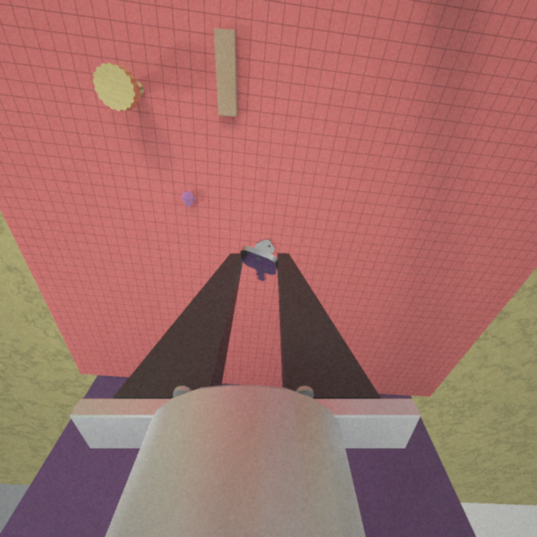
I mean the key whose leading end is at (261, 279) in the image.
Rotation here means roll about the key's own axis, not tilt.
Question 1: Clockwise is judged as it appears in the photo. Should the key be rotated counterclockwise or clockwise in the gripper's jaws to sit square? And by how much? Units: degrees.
Counterclockwise, 22 degrees
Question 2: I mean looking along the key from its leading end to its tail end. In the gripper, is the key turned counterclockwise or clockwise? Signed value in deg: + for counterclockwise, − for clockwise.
+22
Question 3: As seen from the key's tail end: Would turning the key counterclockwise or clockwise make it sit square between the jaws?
Counterclockwise
